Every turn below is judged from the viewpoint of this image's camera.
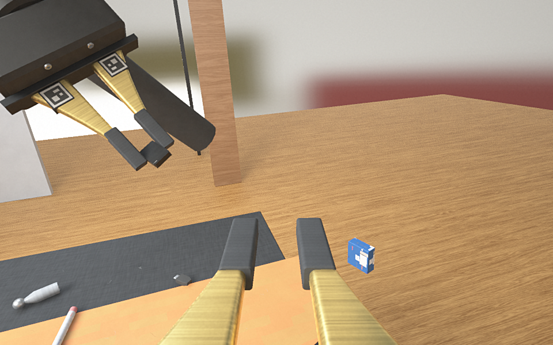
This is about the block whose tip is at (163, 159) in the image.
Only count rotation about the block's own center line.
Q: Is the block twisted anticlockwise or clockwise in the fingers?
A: anticlockwise
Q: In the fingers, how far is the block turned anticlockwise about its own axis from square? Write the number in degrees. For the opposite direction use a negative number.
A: +7.8
